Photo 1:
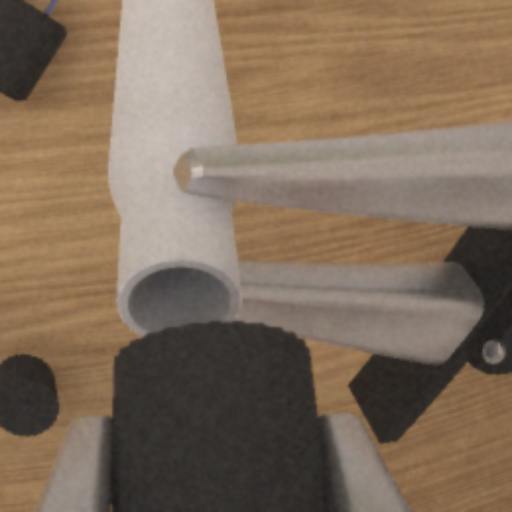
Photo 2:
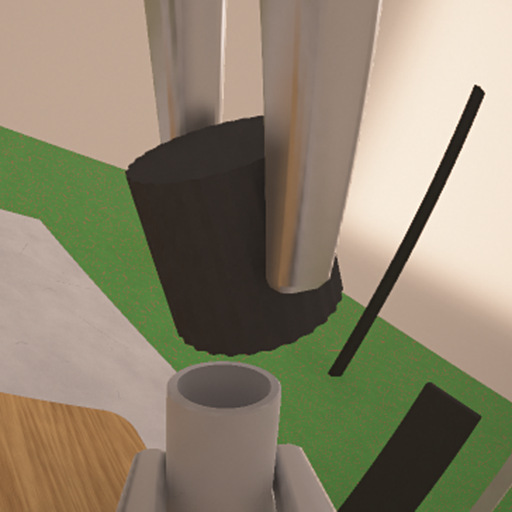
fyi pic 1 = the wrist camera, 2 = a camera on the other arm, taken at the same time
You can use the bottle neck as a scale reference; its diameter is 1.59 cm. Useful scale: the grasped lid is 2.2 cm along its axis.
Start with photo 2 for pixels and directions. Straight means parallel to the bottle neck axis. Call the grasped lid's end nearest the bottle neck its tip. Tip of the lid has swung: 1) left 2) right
2
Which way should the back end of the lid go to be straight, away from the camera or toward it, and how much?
Away from the camera, 10 degrees.
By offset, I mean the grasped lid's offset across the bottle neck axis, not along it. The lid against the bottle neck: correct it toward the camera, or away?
away
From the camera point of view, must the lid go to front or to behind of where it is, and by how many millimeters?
To behind, 1 mm
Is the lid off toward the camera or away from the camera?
toward the camera
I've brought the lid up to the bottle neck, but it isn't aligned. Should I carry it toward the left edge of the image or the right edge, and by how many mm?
The left edge, 4 mm
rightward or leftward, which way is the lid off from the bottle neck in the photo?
rightward
